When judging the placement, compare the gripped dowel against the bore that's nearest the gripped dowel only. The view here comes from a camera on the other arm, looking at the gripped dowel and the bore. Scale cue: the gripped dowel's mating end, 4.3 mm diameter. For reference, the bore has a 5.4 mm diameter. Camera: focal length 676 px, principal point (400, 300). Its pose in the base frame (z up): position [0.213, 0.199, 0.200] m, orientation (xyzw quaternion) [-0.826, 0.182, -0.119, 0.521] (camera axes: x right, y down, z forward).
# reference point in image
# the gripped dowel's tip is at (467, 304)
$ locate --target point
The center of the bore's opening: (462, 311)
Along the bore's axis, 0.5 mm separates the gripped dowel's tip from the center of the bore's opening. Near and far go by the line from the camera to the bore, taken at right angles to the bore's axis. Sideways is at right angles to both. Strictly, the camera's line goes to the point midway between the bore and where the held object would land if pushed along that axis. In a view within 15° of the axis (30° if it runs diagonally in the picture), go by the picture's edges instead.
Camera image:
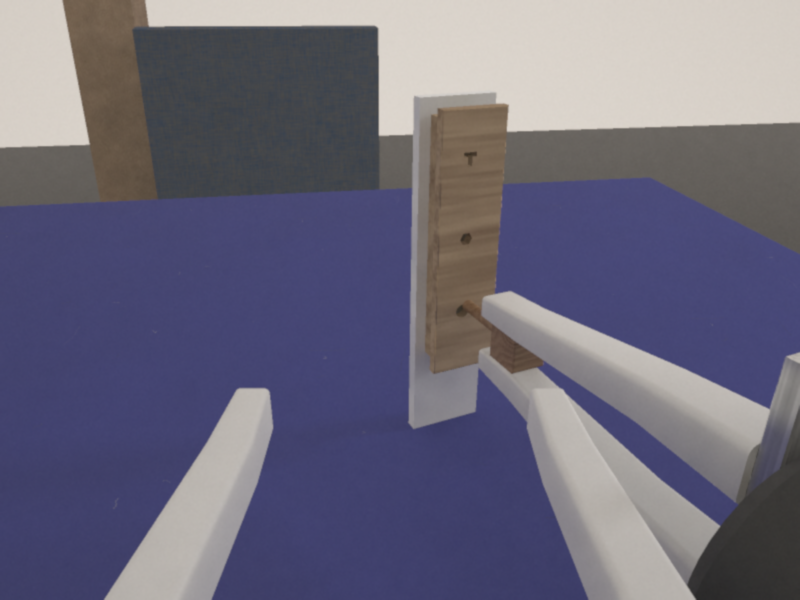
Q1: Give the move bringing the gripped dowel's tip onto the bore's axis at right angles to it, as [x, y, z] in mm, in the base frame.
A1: [-1.8, 0.0, -2.4]

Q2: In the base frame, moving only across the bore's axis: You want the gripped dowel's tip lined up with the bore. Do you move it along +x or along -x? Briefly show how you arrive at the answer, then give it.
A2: Move toward the bottom of the picture ≈ 3.0 mm, along [-0.68, 0.00, -0.73]
Move to the far side ≈ 0.3 mm, along [0.73, 0.00, -0.68]
x: 3.0 × -0.68 + 0.3 × 0.73 = -1.8 mm
Answer: -x

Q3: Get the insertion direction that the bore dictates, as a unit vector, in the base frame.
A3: [0.00, 1.00, 0.00]

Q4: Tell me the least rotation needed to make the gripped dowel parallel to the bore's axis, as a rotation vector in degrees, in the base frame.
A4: [0, 0, 0]
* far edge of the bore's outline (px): (466, 314)
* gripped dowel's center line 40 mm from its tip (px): (528, 353)
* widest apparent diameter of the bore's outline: 14 px
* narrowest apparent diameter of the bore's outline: 11 px
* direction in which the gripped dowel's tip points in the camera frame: [-0.42, -0.39, 0.82]
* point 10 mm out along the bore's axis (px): (475, 322)
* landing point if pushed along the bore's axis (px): (466, 304)
